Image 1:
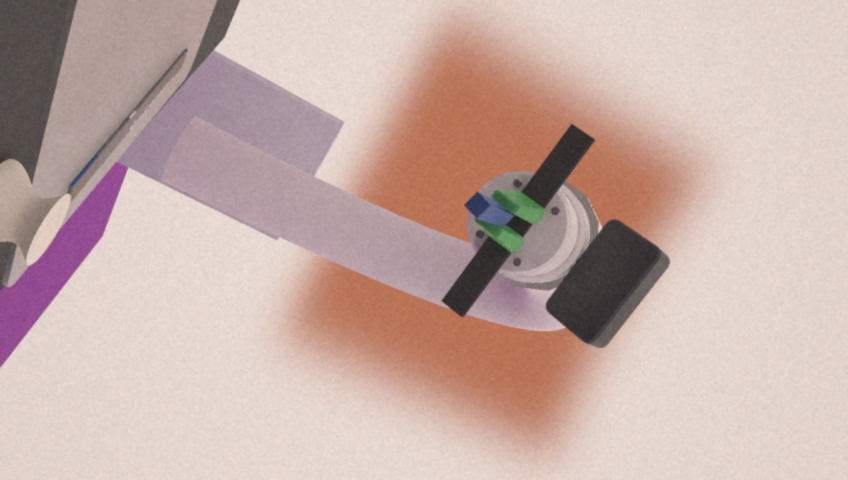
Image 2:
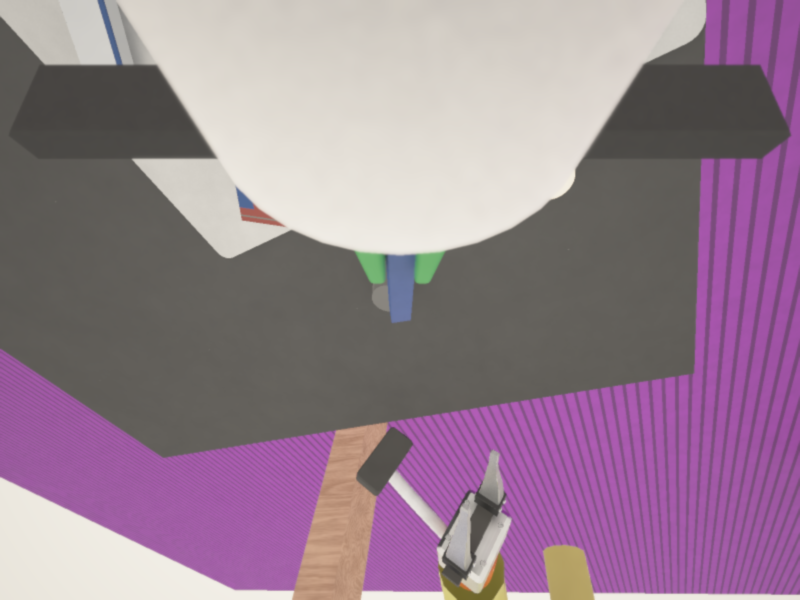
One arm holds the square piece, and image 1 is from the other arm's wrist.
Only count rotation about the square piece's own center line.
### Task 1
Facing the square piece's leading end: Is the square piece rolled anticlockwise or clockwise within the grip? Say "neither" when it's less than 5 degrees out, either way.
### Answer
Clockwise
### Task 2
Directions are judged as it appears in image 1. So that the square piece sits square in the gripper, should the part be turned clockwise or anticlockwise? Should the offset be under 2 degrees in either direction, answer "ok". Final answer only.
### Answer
Anticlockwise
